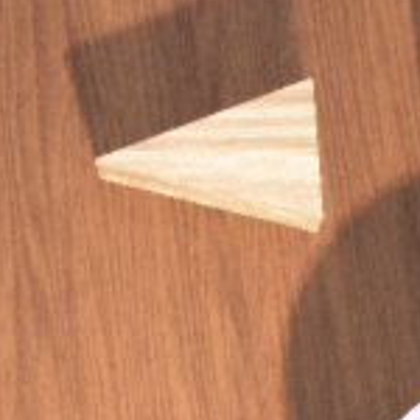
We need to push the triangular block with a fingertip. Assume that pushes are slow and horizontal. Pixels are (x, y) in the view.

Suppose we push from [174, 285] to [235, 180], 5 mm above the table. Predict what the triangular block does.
It slides along with almost no turn.
